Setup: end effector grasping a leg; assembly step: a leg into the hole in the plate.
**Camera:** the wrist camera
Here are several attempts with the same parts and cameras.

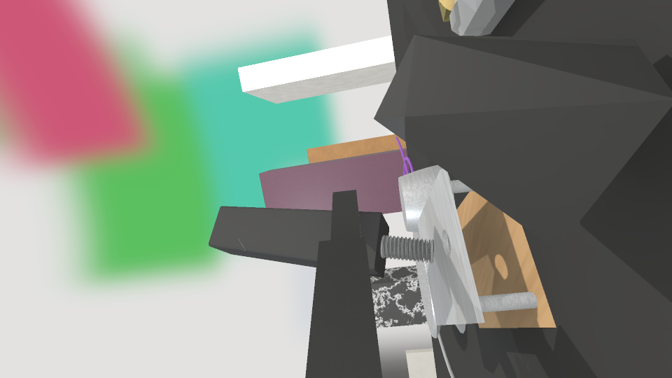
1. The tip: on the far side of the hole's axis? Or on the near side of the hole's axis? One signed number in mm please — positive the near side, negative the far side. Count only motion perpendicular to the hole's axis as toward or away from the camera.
-5.5

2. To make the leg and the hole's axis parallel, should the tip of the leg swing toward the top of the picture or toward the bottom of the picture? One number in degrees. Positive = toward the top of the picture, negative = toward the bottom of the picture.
11
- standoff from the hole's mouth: 4.1 mm

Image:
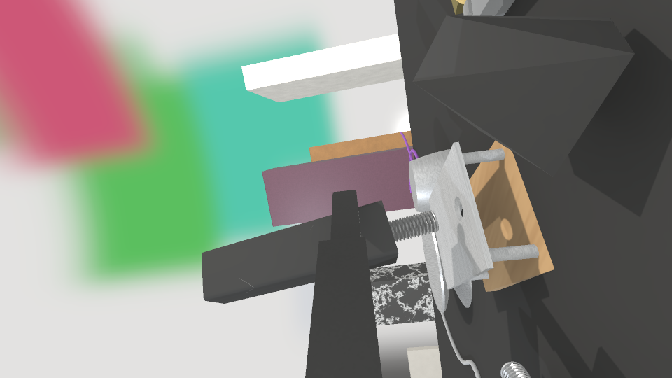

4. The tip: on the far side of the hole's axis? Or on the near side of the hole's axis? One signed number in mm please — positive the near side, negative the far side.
0.7

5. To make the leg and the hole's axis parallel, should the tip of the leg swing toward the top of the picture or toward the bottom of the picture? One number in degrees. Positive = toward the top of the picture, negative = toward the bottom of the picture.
-9
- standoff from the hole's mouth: 11.1 mm

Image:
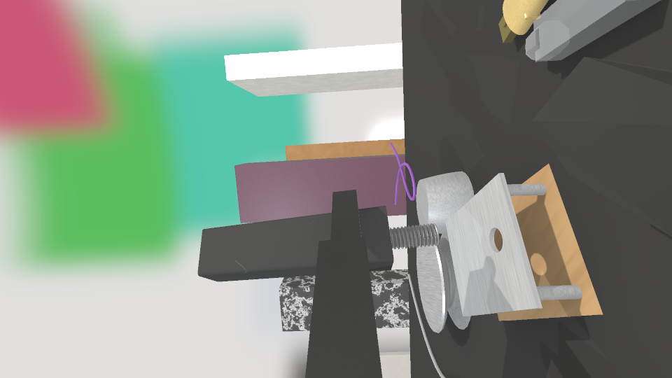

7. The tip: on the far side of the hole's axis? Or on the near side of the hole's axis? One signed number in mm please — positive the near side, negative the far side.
-0.6

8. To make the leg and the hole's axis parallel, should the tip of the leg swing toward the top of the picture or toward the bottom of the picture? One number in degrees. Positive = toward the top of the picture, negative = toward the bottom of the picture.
-4
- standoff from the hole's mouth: 25.5 mm

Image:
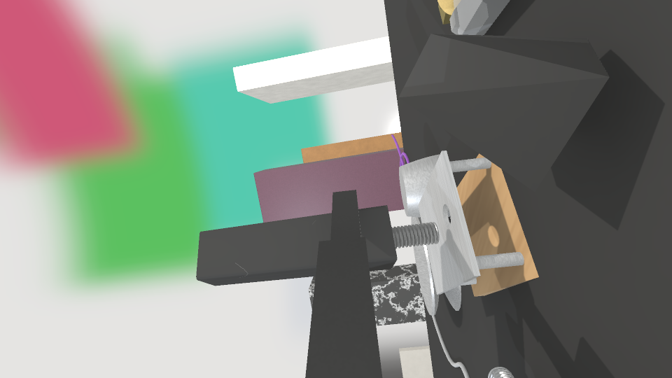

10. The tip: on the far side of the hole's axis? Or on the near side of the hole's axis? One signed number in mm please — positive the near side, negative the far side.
0.8

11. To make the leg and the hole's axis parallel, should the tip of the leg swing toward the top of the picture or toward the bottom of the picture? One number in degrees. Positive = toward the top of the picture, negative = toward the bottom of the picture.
-1
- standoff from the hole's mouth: 6.1 mm

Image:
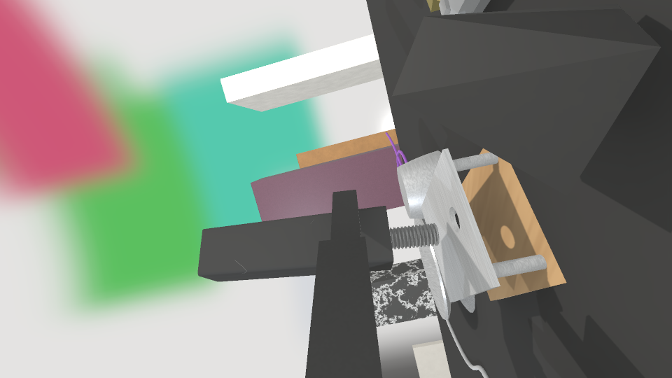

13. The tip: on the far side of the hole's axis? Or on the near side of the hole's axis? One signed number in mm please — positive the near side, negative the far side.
-8.9

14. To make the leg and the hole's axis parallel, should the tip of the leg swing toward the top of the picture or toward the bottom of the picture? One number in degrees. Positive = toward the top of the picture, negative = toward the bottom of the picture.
6
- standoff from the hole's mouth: 6.4 mm

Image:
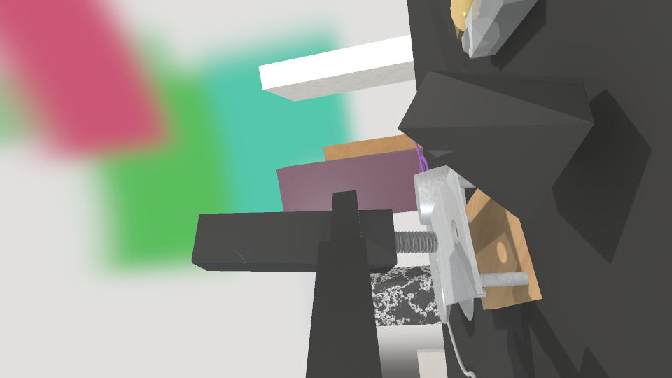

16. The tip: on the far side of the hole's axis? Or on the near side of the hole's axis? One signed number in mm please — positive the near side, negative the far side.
1.6

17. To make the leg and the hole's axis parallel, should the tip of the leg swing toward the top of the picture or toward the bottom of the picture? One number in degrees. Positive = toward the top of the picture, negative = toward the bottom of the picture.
3
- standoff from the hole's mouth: 9.5 mm

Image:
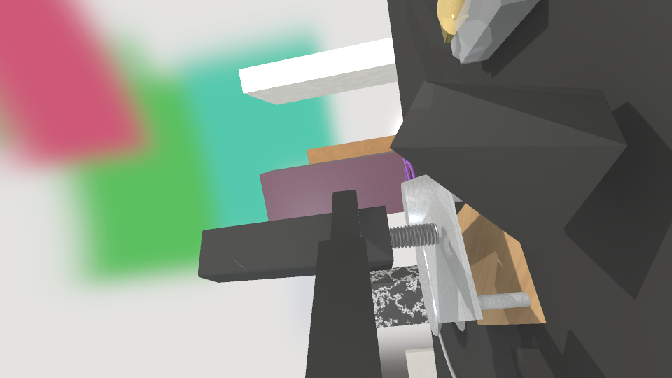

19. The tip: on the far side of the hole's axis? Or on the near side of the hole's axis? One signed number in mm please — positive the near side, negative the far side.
-1.9

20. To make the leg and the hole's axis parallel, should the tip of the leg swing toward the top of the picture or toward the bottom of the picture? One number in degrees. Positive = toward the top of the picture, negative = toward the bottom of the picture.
0
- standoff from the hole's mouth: 3.4 mm

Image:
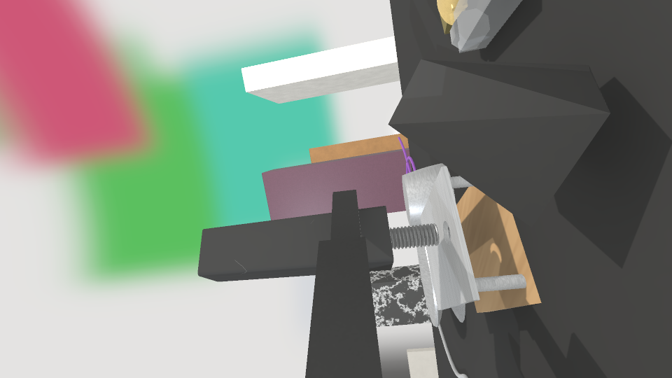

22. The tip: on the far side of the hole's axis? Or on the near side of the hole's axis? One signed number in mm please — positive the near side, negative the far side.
0.0

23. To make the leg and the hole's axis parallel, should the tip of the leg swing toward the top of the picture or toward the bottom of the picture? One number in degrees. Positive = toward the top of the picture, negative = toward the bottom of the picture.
0
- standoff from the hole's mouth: 4.4 mm
